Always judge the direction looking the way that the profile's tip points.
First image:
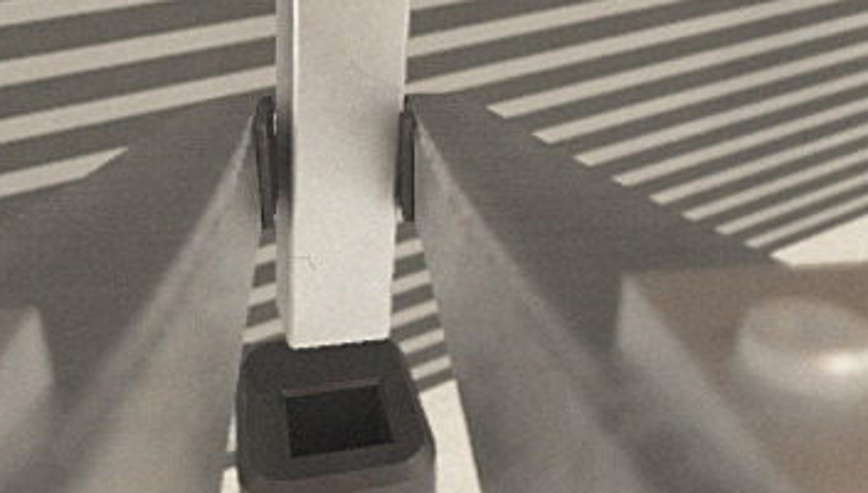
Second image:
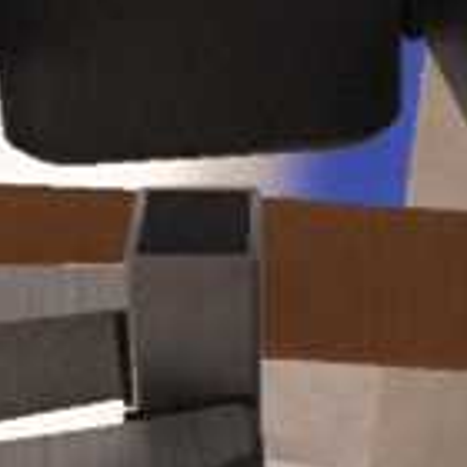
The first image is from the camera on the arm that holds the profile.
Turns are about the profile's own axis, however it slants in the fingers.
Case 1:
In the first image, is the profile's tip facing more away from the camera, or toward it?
away
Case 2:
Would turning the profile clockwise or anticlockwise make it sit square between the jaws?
clockwise
